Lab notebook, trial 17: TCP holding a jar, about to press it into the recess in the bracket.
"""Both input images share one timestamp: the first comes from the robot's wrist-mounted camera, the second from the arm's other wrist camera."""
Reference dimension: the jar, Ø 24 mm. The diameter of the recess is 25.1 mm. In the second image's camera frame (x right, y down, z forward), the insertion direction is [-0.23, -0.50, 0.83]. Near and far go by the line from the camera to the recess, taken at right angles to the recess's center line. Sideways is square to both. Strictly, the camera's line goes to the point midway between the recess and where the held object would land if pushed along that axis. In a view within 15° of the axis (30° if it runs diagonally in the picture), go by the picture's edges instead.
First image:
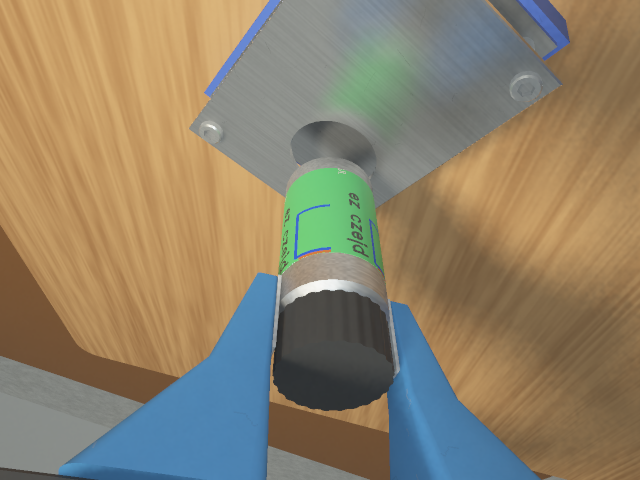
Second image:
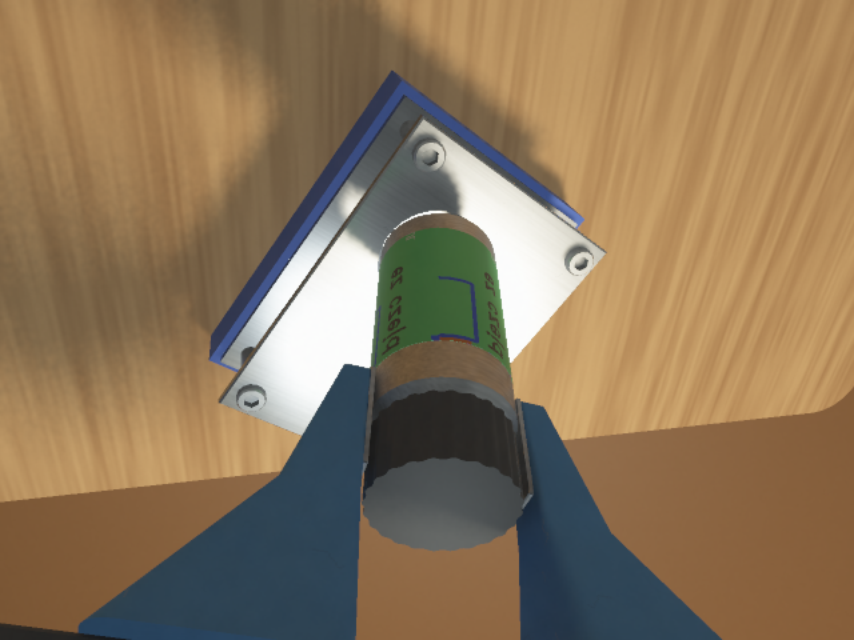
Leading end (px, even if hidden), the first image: (329, 190)
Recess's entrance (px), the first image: (332, 158)
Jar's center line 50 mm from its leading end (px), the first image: (332, 331)
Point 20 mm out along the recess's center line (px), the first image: (315, 207)
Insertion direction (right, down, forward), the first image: [0.23, -0.73, 0.64]
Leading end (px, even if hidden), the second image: (437, 256)
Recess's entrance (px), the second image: (432, 263)
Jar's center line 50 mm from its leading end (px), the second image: (441, 445)
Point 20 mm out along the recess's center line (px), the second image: (456, 307)
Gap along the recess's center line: 8 mm
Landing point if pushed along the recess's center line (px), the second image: (429, 242)
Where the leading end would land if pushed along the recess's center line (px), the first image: (334, 172)

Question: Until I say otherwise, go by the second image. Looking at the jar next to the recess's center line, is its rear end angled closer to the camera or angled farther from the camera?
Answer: Farther

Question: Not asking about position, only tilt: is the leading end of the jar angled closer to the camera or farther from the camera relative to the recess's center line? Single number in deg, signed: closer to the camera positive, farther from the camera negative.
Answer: 2

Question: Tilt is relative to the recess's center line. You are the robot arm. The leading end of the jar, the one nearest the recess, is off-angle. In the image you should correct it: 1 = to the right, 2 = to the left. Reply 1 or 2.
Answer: 2

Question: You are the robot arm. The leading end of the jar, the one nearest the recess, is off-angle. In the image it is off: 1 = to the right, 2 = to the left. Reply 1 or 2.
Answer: 1

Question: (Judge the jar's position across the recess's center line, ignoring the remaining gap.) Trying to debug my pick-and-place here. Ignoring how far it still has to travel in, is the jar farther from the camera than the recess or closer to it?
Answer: Closer

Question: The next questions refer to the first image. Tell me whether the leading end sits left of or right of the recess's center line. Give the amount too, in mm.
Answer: Right, 2 mm

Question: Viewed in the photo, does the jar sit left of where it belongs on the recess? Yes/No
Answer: No

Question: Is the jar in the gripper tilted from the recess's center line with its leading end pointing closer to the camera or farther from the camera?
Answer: Farther

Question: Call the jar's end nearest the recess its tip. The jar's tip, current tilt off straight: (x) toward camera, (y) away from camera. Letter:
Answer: y

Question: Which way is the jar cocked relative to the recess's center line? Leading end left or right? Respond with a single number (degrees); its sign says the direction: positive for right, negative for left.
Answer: -11
